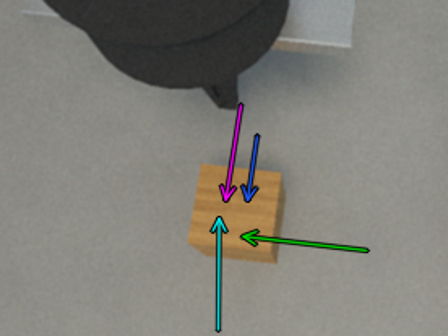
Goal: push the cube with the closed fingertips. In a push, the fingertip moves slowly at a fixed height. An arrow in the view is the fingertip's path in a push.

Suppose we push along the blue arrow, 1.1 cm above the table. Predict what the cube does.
It slides along with almost no turn.
